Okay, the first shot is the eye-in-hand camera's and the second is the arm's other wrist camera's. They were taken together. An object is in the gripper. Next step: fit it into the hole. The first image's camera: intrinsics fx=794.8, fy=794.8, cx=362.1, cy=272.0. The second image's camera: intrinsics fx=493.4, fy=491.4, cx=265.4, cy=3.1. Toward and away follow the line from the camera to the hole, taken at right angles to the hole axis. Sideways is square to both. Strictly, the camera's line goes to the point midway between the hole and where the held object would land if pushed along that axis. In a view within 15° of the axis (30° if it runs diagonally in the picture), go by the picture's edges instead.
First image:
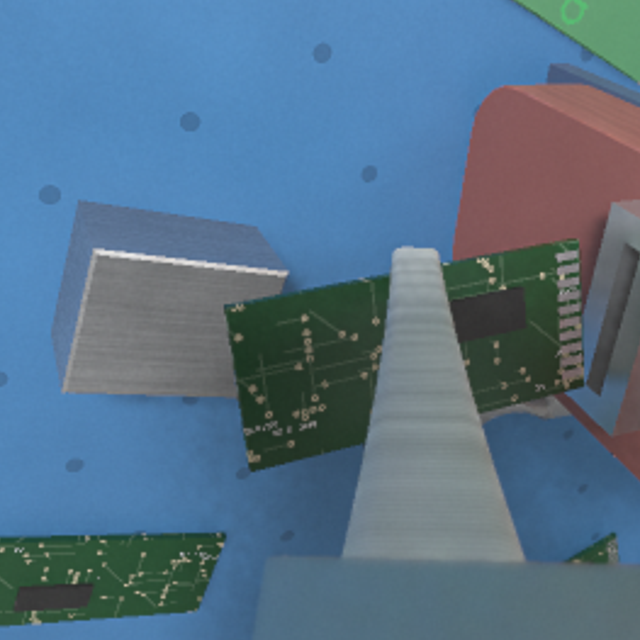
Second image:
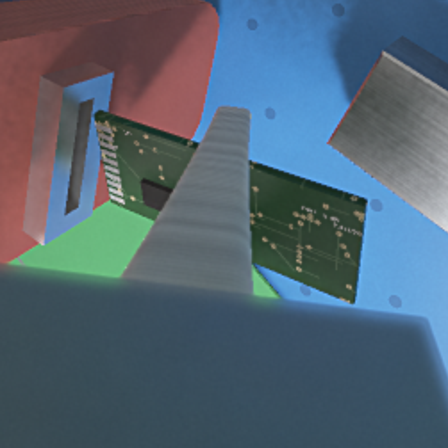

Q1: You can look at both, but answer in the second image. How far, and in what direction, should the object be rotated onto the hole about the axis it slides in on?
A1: 17 degrees clockwise

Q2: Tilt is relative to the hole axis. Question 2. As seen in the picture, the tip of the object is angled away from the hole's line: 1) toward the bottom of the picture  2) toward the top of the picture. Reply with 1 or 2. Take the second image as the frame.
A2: 1

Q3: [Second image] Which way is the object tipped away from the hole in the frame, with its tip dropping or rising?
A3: dropping

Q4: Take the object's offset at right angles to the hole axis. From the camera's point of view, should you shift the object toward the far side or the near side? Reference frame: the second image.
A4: The near side

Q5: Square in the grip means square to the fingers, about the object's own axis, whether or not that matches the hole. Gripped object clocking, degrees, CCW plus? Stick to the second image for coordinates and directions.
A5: +17°

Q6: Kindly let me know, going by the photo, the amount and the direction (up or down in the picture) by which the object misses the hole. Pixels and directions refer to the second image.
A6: Up, 2.2 mm

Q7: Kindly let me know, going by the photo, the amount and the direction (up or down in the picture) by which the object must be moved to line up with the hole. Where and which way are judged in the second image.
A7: Down, 2.2 mm
